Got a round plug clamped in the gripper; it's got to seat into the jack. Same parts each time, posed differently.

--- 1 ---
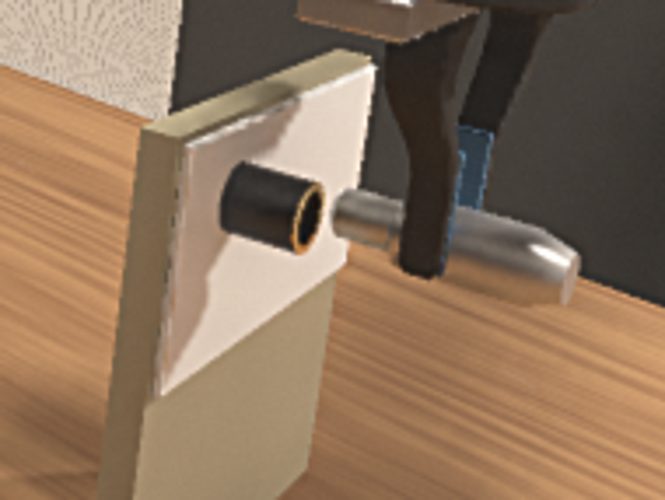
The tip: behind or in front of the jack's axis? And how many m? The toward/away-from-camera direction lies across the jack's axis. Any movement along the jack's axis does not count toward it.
behind, 0.013 m
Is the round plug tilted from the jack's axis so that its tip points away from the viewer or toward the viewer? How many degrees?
away, 2°
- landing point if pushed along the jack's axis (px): (335, 209)

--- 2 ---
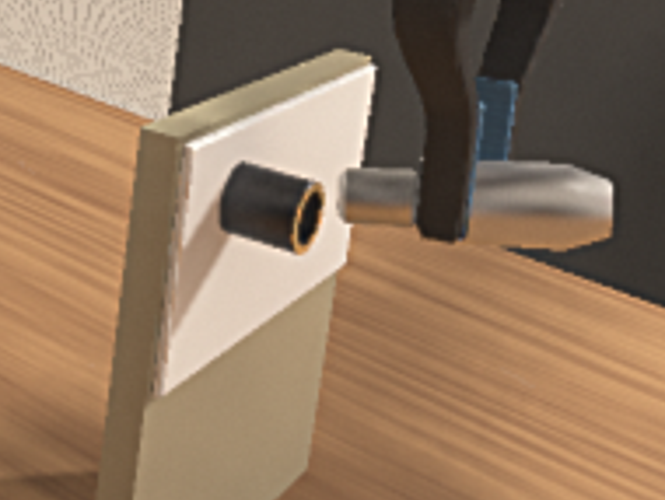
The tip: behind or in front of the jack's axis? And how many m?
in front, 0.011 m
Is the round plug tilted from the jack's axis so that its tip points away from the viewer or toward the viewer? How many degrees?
toward, 16°
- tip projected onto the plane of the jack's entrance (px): (295, 182)

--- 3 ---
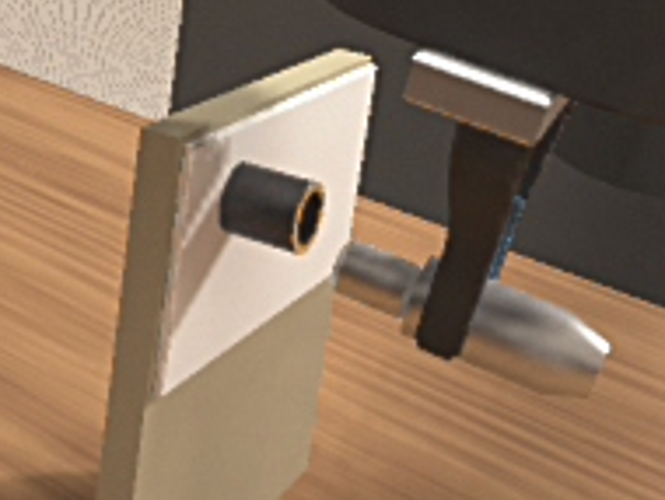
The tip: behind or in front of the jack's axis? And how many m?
in front, 0.013 m
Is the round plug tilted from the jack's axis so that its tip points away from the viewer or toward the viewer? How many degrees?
toward, 9°
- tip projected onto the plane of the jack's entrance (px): (275, 243)

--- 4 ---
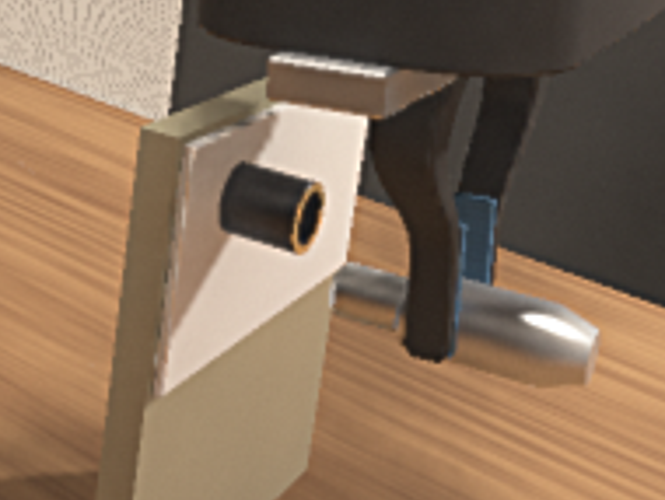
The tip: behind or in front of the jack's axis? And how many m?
in front, 0.002 m
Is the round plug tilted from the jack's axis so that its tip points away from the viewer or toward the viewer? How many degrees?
toward, 1°
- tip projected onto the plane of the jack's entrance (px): (289, 272)

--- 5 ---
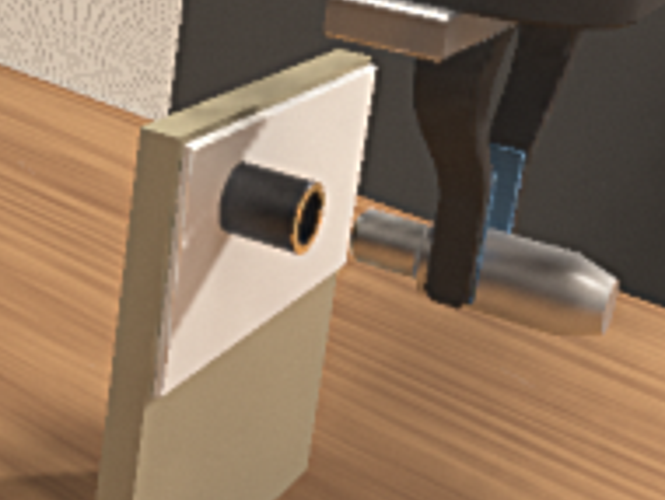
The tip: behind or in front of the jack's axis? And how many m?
0.000 m
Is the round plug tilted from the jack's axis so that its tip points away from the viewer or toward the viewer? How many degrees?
0°
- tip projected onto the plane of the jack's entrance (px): (309, 218)

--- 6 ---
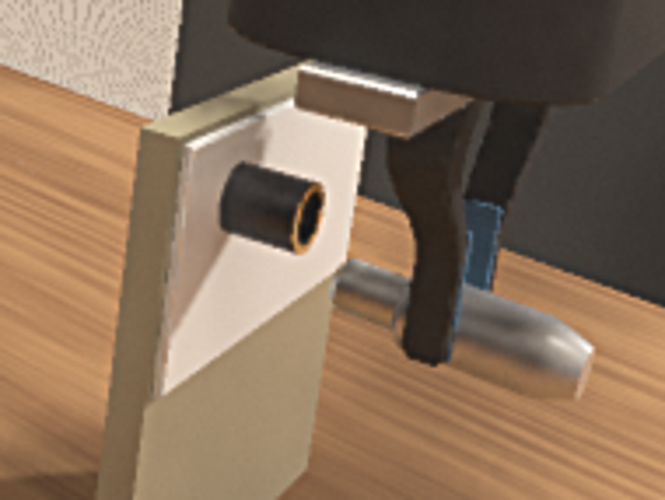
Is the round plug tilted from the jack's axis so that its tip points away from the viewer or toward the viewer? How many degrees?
toward, 1°
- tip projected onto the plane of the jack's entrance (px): (296, 267)

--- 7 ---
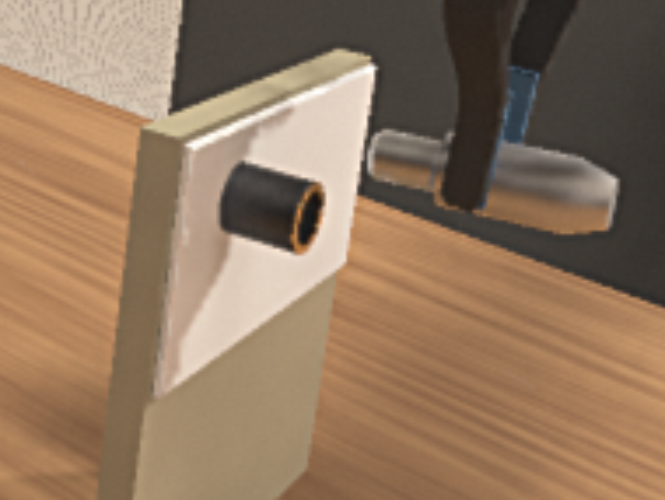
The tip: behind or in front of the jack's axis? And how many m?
behind, 0.018 m
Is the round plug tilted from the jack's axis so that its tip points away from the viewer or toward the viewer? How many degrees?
toward, 4°
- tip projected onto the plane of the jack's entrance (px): (360, 149)

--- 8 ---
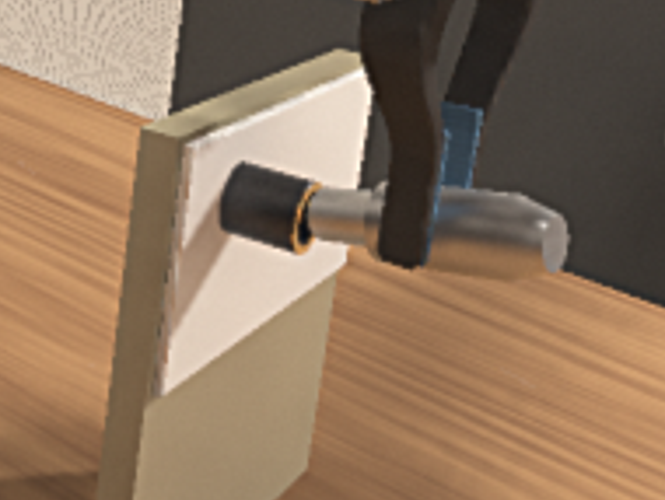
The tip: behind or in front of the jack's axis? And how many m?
in front, 0.004 m
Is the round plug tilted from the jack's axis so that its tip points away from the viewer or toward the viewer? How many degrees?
away, 14°
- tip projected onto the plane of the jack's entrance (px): (303, 208)
